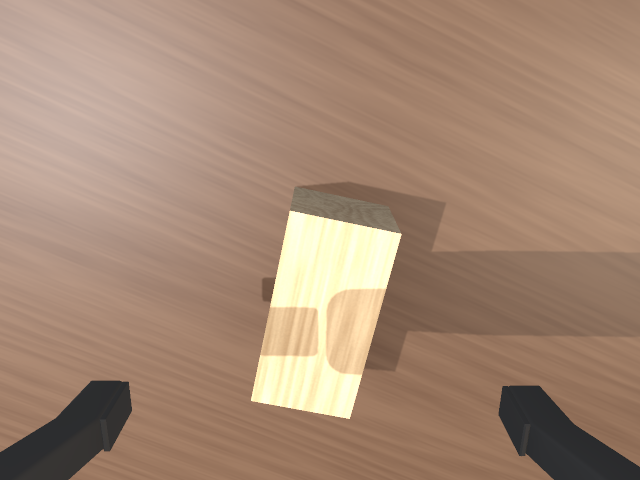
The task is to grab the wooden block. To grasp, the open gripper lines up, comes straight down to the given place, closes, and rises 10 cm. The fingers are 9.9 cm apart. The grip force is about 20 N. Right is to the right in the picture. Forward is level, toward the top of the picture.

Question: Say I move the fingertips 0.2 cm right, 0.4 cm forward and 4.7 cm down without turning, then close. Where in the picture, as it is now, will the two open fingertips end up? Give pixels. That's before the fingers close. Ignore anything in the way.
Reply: [181, 306] and [463, 309]

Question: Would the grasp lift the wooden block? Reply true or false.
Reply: true

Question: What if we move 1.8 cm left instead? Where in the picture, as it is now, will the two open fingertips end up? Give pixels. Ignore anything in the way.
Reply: [63, 395] and [432, 400]

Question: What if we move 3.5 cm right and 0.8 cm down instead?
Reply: [264, 379] and [615, 383]
